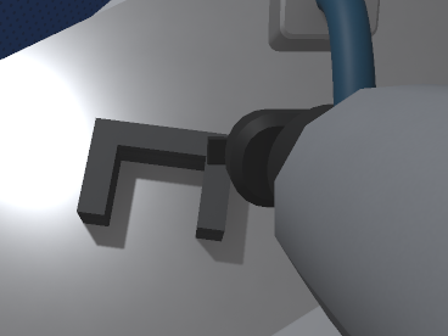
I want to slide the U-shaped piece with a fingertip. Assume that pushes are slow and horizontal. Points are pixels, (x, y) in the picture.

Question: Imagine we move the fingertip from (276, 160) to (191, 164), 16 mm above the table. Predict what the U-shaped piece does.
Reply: It slides along with almost no turn.
